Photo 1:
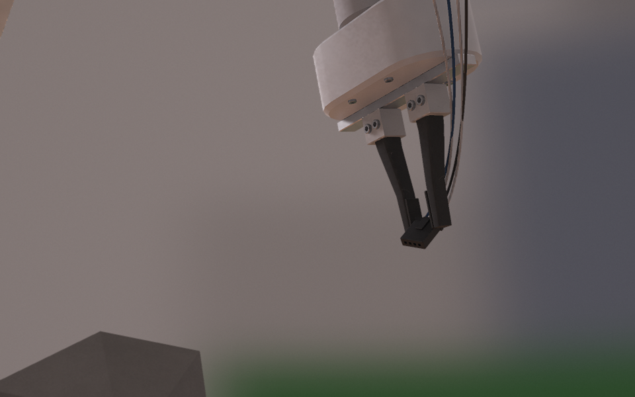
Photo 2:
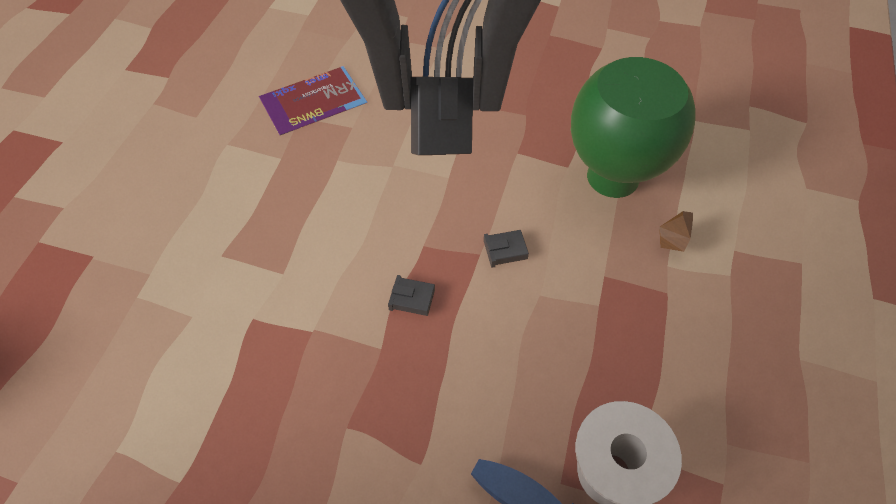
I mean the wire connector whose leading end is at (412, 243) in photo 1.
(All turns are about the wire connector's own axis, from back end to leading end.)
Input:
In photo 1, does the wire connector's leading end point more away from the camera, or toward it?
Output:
toward
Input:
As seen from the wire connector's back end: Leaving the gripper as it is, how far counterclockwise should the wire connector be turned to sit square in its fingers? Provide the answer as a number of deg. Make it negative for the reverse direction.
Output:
-26.2
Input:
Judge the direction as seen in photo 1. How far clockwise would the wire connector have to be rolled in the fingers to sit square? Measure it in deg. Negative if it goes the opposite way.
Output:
-26.2
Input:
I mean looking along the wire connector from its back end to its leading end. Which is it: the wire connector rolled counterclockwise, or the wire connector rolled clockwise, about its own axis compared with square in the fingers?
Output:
counterclockwise
